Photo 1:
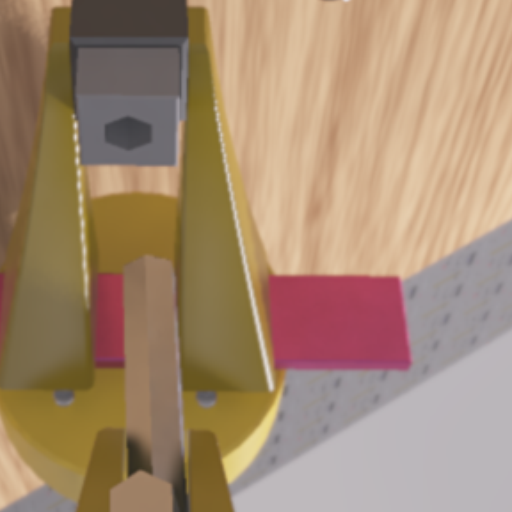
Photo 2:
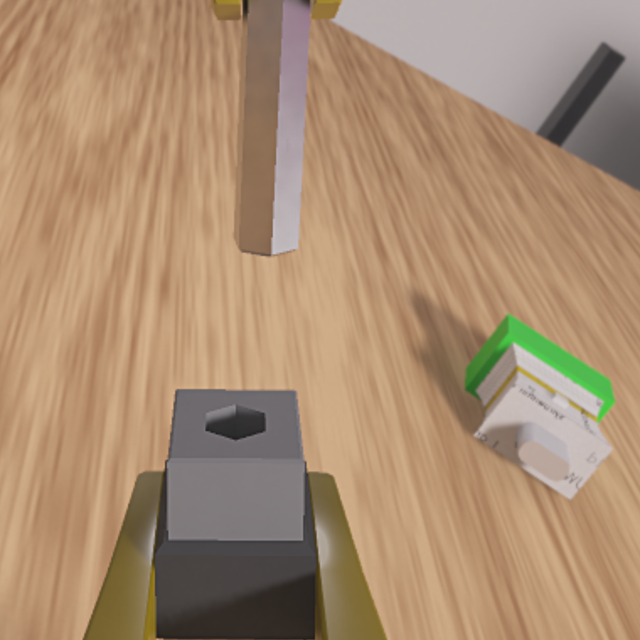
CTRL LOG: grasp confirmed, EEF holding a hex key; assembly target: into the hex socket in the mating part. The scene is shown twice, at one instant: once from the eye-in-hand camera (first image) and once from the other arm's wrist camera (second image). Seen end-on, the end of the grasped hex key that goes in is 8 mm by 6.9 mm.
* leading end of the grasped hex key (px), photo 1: (149, 268)
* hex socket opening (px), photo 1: (128, 133)
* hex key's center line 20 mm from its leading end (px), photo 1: (153, 393)
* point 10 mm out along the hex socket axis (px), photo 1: (127, 183)
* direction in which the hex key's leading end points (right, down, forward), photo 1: [-0.02, -0.70, 0.72]
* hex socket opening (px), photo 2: (235, 421)
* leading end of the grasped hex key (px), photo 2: (265, 246)
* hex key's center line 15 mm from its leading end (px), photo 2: (270, 121)
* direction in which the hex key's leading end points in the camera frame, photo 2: [-0.03, 0.98, 0.21]
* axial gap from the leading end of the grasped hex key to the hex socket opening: 0.0239 m
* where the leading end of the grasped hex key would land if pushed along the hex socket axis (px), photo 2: (263, 431)
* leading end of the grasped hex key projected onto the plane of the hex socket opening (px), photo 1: (149, 142)
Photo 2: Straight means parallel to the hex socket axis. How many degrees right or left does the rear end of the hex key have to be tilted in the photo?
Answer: 2.0° left.
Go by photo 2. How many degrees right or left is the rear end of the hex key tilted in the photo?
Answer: 2.0° right.
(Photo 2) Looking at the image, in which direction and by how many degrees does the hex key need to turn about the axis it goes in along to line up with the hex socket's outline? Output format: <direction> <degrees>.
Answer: clockwise 8.6
